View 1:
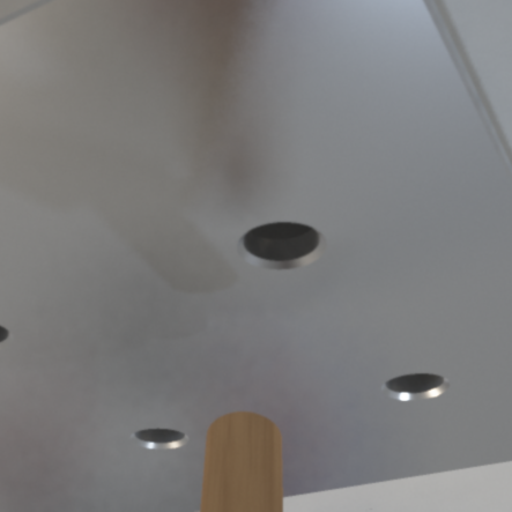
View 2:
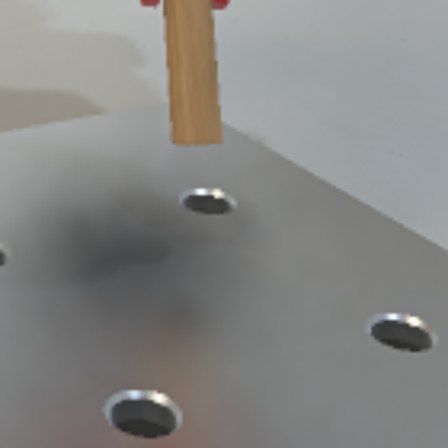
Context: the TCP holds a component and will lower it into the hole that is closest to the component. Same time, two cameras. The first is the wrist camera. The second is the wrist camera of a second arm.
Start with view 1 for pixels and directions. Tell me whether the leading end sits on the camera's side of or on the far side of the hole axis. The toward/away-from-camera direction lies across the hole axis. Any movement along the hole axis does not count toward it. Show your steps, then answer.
View 1: leading end at (244, 435), hole at (281, 246)
View 2: leading end at (197, 144), hole at (207, 201)
Let g be the gap along the axis, d the offset away from view 1's camera, and s the offset to the right in view 1
s ≈ -5.6 mm
In view 1 it looks 22.7 mm out along the axis: 0.85 g + 0.52 d + 0.02 s = 22.7
In view 2 it looks 9.6 mm out along the axis: 0.91 g - 0.4 d + 0.09 s = 9.6
Solving: g = 17.7 mm, d = 15.0 mm
=> far side
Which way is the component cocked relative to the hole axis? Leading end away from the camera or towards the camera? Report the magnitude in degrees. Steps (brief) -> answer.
If it were straight, the component would be seen about 71° from end-on
It's seen about 50° from end-on
Its rear end leans 71 - 50 = 21° towards the camera, so its leading end points away from the camera
=> away, 21°
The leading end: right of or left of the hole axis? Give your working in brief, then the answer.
Leading end at (244, 435), hole at (281, 246)
Gap along the axis ≈ 17.6 mm
Pushed straight in, it lands at (241, 304)
Its miss has a component of 42.4 px left
Scale that way ≈ 7.58 px/mm
Offset = 42.4 / 7.58 = 5.6 mm
=> left
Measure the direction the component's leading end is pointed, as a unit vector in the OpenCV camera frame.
[0.05, -0.44, 0.89]
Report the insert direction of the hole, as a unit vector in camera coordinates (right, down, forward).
[0.00, -0.74, 0.67]
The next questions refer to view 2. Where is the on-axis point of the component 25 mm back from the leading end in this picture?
(187, 5)
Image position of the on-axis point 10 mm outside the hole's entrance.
(209, 151)
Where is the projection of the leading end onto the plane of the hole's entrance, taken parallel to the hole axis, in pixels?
(193, 237)
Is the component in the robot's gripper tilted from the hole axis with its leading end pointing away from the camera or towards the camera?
towards
